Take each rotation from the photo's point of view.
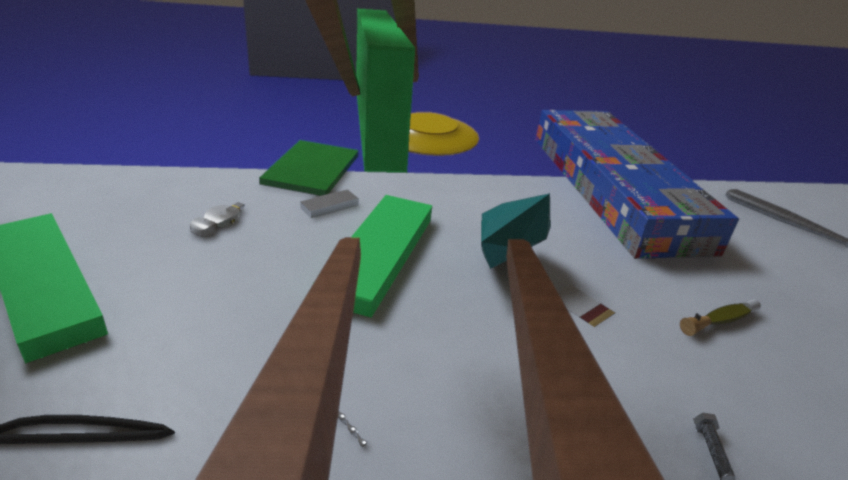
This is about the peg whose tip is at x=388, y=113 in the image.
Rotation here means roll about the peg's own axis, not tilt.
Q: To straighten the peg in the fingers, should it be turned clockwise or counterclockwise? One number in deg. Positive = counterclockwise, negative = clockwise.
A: 17
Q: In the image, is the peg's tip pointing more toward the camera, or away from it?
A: Toward
